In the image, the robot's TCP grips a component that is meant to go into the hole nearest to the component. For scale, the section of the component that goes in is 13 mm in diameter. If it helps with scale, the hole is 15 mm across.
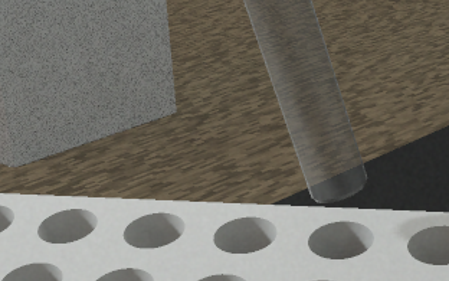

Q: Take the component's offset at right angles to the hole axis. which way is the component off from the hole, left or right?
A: right
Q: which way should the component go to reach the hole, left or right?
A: left
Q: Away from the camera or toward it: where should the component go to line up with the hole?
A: Toward it
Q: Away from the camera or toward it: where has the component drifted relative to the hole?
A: Away from it
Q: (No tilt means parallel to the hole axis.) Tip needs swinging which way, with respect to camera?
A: Away from the camera.
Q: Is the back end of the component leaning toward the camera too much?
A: No
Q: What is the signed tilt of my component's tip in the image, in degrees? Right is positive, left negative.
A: 13°
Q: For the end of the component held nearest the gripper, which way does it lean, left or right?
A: left
